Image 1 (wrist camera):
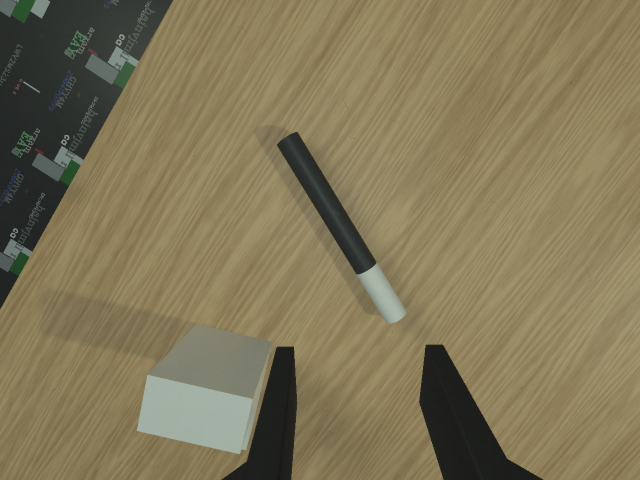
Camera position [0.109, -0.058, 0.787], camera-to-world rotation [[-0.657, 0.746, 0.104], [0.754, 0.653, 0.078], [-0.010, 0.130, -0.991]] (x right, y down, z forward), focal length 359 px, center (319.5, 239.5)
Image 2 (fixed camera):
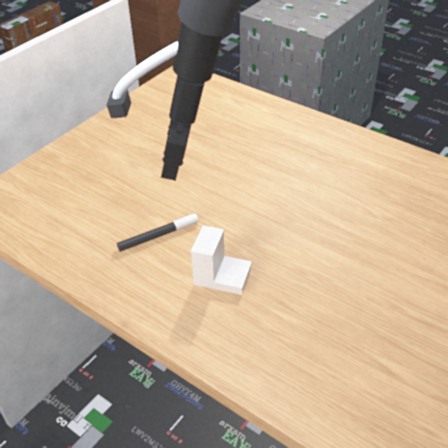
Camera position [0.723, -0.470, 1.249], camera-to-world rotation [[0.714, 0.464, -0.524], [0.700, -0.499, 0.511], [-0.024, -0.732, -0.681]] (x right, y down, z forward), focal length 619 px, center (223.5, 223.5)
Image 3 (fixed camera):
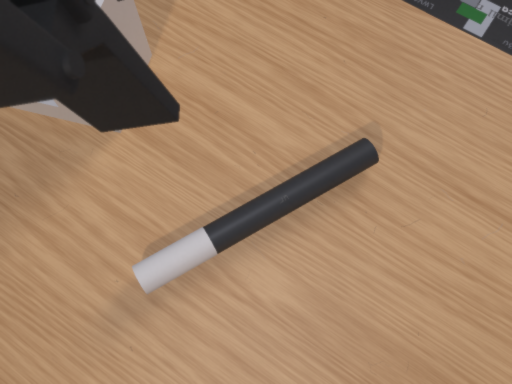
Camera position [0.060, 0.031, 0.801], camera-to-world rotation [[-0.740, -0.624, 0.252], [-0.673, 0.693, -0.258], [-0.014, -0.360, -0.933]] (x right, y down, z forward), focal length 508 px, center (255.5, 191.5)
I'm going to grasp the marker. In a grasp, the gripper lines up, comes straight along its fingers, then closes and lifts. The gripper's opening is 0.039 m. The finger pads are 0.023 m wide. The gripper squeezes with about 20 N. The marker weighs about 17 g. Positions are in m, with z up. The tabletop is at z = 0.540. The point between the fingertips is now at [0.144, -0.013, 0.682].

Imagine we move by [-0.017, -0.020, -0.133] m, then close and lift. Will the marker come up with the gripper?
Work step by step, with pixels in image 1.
Open fingertips: [305, 239] and [363, 238]
Their height above the table: 0.009 m
Way in: a finger hits the marker at [365, 259].
Answer: No.
